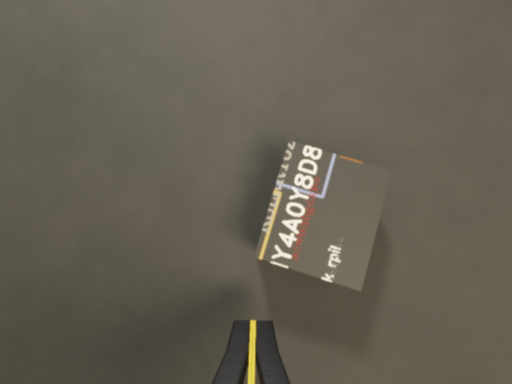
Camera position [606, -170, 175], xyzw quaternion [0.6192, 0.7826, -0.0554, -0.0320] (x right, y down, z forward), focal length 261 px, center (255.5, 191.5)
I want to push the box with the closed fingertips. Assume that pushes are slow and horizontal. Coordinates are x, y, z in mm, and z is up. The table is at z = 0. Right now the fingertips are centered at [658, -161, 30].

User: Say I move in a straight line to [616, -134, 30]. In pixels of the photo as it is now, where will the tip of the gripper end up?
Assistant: [321, 258]

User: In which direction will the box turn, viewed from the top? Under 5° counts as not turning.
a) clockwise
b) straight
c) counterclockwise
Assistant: c

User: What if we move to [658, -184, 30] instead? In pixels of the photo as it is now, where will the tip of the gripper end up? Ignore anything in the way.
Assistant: [211, 315]

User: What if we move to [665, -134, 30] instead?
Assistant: [301, 353]
